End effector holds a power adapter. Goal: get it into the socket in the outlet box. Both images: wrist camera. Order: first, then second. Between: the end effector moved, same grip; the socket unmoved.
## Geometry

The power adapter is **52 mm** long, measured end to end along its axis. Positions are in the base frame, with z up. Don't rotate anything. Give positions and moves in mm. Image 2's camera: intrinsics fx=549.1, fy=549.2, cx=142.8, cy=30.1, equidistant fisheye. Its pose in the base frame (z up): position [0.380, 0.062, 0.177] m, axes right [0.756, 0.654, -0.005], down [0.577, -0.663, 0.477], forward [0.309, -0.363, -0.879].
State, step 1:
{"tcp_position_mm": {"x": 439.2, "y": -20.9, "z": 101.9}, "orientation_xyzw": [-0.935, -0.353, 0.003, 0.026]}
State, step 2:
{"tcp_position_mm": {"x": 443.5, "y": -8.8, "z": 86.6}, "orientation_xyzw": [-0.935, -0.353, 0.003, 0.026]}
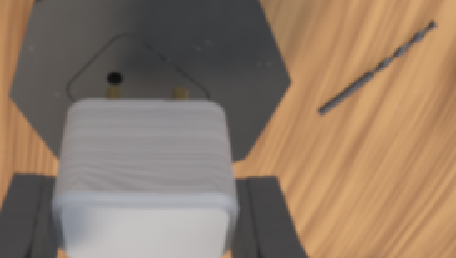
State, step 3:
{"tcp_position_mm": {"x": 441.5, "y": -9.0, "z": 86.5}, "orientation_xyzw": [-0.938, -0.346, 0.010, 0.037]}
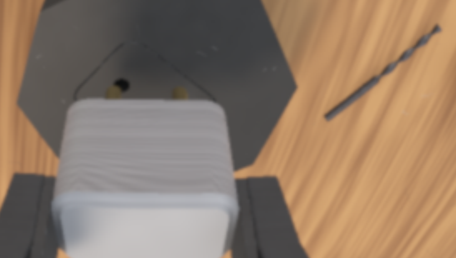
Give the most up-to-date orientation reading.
[-0.938, -0.346, 0.010, 0.037]
